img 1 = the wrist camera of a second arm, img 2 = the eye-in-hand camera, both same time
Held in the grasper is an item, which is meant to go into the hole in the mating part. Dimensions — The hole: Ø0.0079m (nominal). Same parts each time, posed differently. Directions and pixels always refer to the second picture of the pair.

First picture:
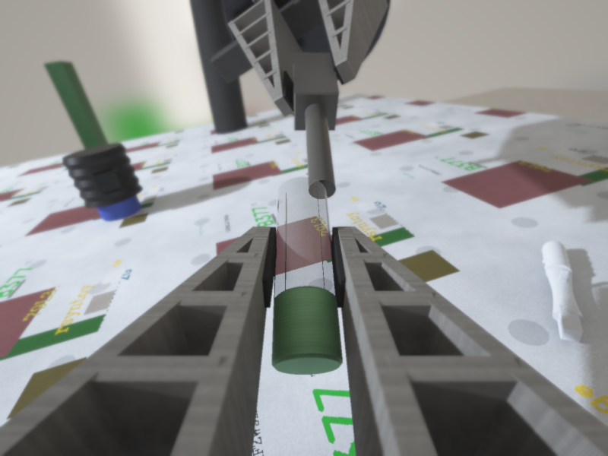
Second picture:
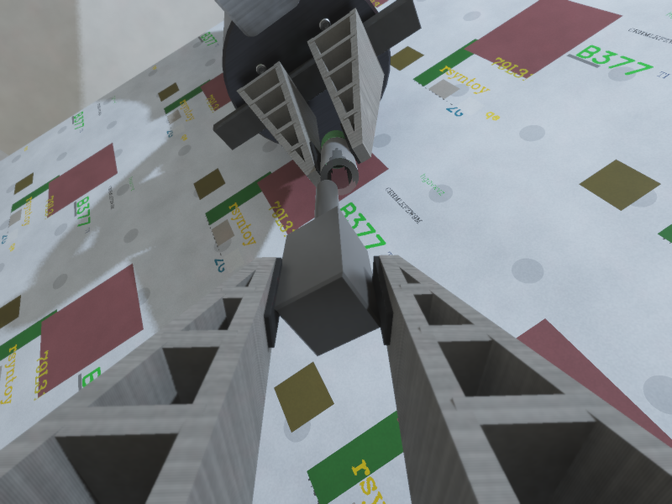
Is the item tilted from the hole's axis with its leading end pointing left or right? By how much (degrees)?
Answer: 0.0°

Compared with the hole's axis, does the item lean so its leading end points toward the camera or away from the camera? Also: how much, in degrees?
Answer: 0.0°

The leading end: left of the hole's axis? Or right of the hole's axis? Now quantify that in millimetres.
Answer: left, 4.3 mm

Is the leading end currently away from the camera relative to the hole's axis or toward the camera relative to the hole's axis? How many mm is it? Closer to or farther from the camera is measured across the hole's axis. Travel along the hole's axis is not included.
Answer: away, 3.2 mm
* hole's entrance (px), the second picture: (339, 177)

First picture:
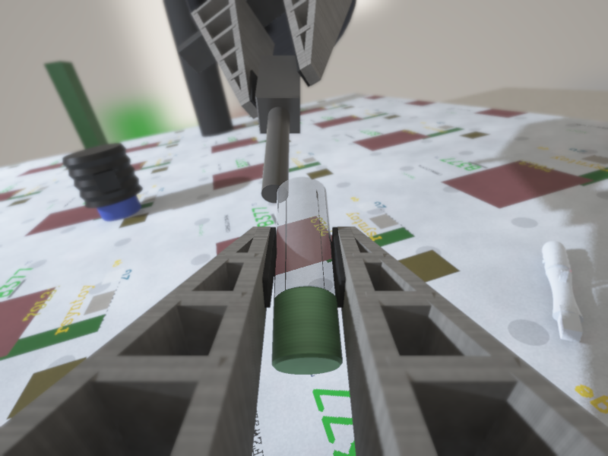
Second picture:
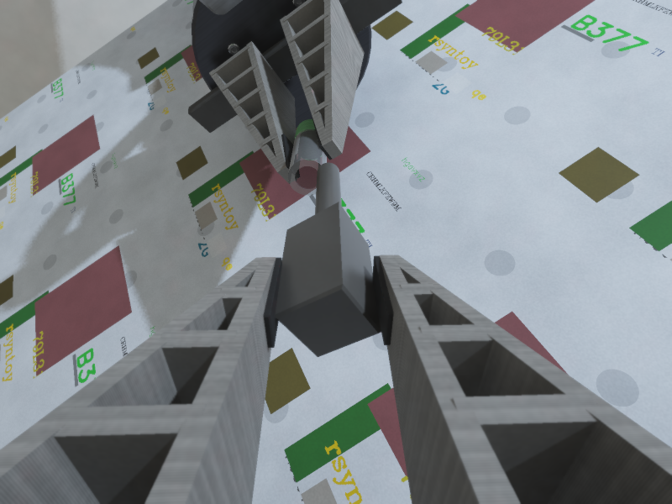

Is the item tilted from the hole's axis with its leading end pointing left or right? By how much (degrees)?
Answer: right, 0.6°

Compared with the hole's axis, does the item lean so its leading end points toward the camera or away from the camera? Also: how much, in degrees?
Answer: toward, 0.4°

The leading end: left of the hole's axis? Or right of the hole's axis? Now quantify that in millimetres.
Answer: right, 6.4 mm

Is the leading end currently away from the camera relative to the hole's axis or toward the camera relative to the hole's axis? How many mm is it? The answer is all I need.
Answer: toward, 2.7 mm
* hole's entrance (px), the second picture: (307, 178)

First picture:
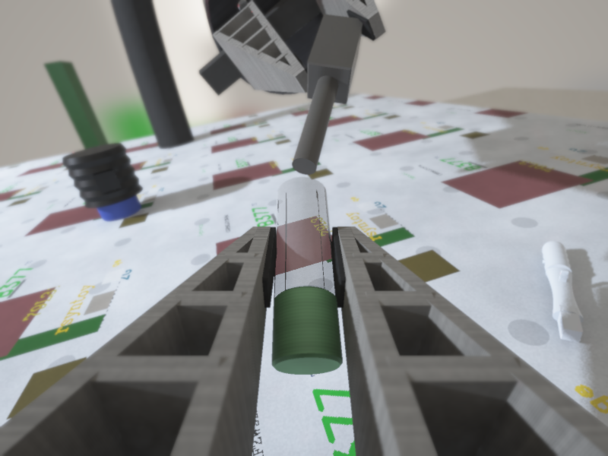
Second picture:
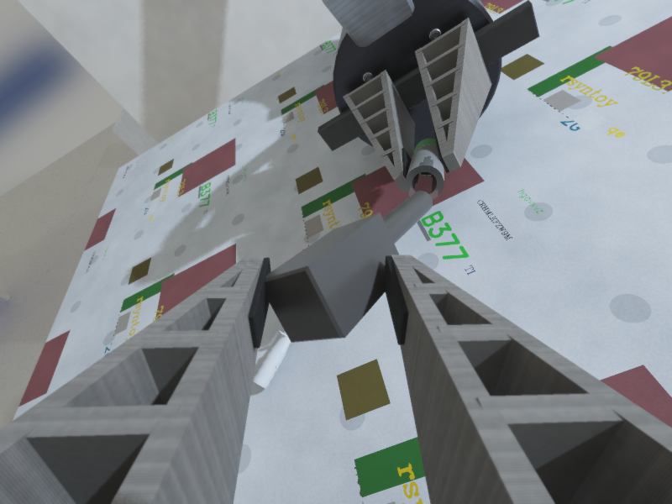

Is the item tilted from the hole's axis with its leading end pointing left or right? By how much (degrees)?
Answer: right, 17.4°

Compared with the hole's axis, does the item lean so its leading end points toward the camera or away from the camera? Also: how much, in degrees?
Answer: away, 0.3°

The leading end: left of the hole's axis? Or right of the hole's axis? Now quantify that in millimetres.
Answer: 0.0 mm

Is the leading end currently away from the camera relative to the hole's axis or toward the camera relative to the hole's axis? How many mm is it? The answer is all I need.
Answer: away, 1.7 mm
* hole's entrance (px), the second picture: (424, 183)
